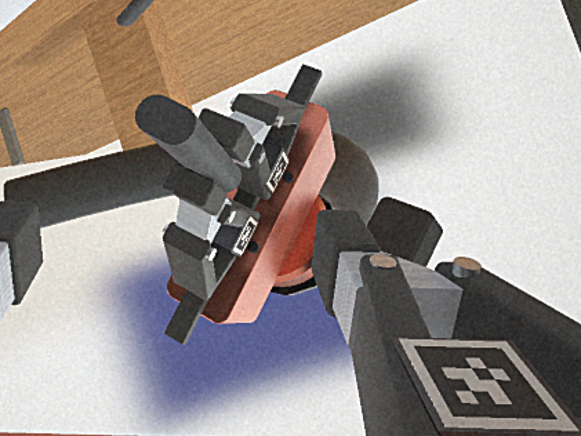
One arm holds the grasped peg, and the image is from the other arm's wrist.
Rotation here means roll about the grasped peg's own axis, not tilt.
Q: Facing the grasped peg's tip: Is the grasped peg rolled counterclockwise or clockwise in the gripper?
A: Clockwise
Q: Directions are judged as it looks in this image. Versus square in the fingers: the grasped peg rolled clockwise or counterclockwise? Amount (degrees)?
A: 3.0 deg clockwise
